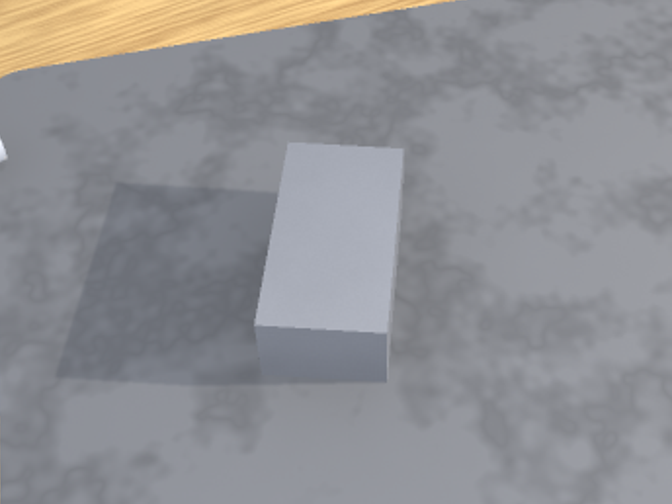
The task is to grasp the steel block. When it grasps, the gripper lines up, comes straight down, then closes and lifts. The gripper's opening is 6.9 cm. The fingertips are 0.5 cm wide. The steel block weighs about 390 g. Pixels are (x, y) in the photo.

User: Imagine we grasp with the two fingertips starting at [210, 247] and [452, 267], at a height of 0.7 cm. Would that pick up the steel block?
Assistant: Yes.
